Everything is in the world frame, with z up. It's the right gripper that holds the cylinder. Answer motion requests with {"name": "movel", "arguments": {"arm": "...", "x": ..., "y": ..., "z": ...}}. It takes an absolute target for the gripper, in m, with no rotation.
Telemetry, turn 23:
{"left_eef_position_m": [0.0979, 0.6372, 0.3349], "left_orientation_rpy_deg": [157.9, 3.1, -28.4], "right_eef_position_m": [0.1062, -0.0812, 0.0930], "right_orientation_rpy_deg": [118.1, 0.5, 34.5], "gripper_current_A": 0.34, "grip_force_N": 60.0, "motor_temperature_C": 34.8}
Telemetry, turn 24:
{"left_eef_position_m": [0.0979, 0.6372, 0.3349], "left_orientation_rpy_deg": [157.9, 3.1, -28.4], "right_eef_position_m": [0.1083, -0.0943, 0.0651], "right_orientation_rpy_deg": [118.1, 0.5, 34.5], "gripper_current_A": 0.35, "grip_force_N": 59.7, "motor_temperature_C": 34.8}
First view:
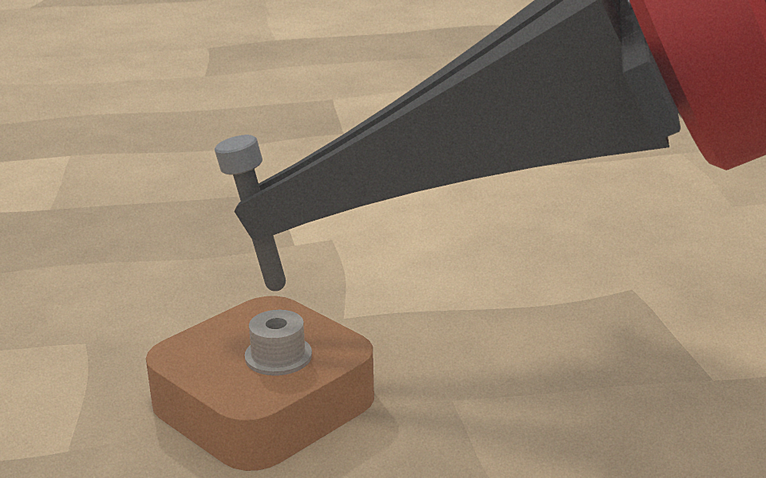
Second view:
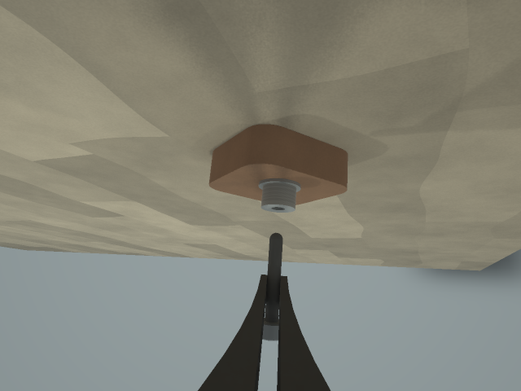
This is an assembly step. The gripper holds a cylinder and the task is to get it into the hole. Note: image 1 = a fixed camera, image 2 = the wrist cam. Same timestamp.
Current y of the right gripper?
-0.0943 m
